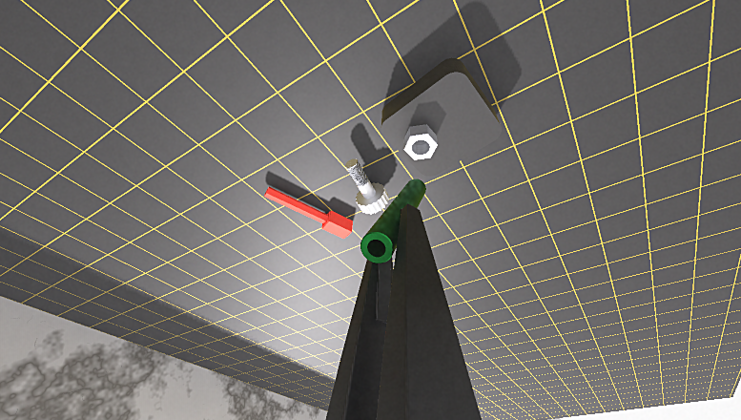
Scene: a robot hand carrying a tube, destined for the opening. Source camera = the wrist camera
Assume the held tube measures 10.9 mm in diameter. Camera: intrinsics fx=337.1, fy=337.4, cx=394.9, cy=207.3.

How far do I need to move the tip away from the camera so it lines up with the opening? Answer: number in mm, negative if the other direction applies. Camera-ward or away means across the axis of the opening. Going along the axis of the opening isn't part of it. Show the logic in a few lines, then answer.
Tip at [415, 188], opening at [420, 147]
Gap along the axis ≈ 35.2 mm
Pushed straight in, it lands at [413, 149]
Its miss has a component of 0.8 px away from the camera
Scale that way ≈ 1.36 px/mm
Offset = 0.8 / 1.36 = 0.6 mm
So: -0.6
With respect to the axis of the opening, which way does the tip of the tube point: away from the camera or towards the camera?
away
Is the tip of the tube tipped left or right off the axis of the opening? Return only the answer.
right
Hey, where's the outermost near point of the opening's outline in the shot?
[420, 139]
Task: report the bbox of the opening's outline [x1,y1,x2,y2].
[411, 139, 429, 155]
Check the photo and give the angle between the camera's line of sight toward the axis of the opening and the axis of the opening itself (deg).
36
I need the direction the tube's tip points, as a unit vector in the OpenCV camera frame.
[0.22, -0.29, 0.93]
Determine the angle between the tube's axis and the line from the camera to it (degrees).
17
